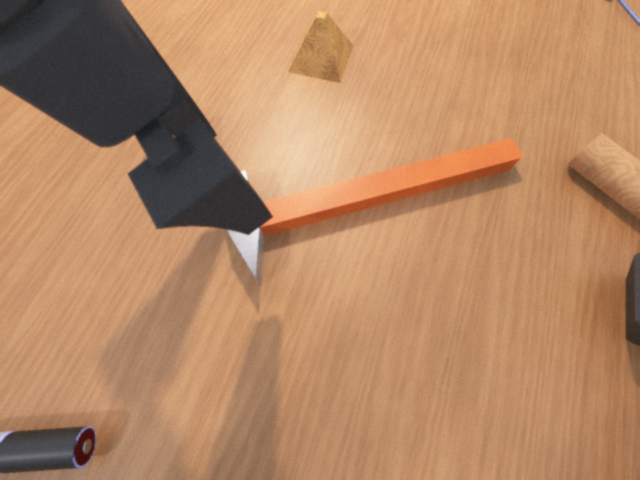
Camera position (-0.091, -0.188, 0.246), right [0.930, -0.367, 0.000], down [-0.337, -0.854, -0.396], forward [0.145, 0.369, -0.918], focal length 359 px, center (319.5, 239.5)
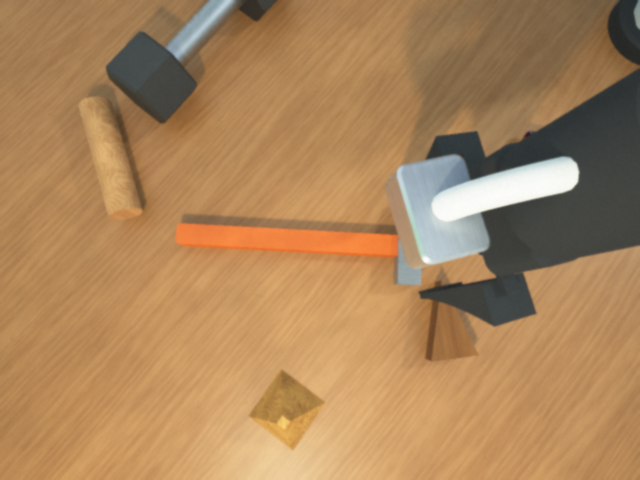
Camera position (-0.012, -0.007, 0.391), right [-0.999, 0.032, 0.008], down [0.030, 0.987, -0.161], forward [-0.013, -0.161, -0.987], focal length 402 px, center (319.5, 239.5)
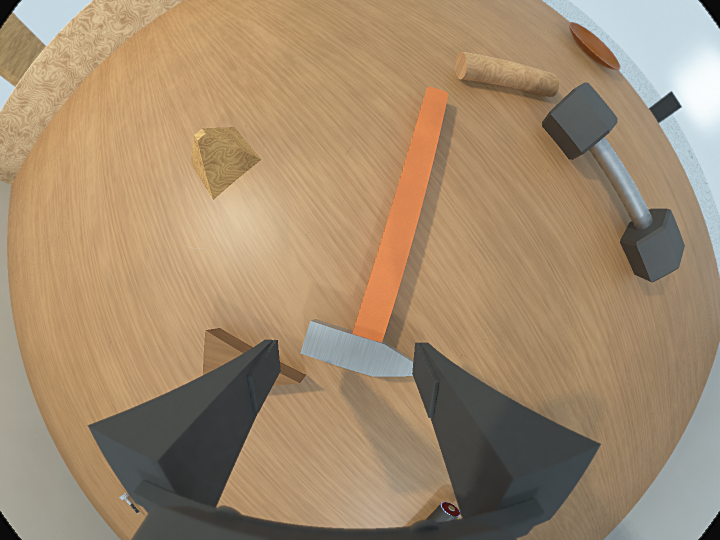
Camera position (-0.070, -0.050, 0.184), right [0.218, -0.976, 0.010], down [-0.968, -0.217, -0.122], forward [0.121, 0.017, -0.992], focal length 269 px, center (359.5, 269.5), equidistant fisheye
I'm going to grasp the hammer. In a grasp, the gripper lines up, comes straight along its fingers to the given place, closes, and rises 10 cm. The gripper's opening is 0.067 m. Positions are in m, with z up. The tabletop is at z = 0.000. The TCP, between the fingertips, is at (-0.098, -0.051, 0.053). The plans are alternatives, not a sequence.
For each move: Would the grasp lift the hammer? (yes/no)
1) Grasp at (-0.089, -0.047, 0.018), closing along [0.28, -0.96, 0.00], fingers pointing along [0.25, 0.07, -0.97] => no
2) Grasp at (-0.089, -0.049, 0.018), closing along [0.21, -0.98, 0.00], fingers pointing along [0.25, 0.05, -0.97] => no
